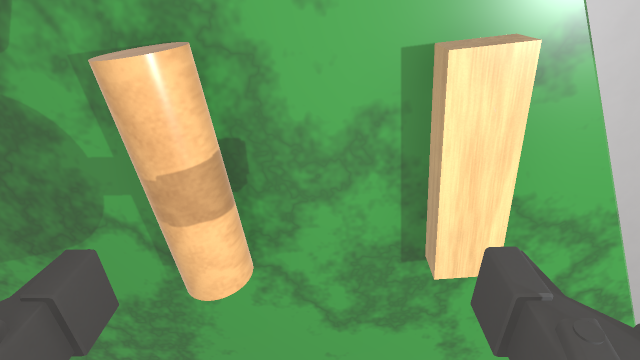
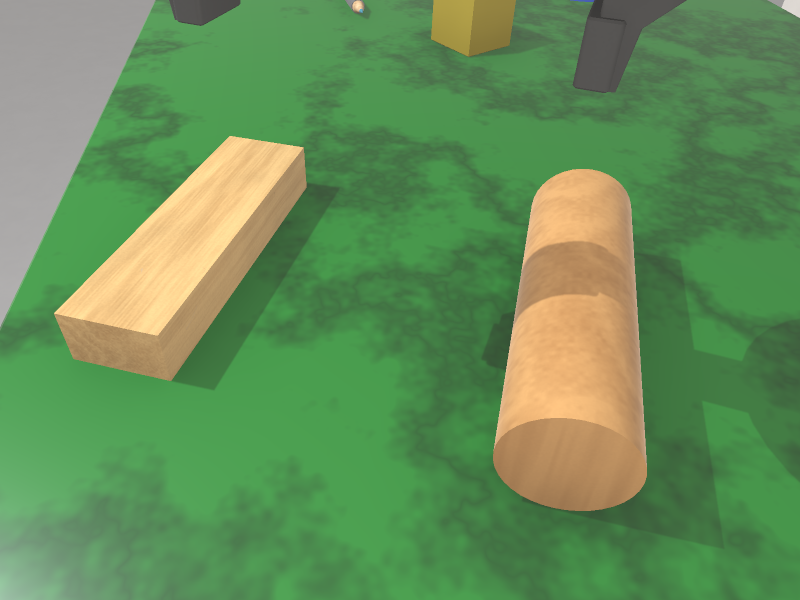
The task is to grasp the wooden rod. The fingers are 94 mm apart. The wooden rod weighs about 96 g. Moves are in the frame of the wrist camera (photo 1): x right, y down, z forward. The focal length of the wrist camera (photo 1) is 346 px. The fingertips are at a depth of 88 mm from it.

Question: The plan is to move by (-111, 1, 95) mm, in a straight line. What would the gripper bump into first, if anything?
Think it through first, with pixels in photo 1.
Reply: Path of the gripper's tip: (290, 277) to (97, 229)
Height above the table: 108 mm to 28 mm
After 128 mm, a finger hits the wooden rod at (207, 245).
Answer: The wooden rod
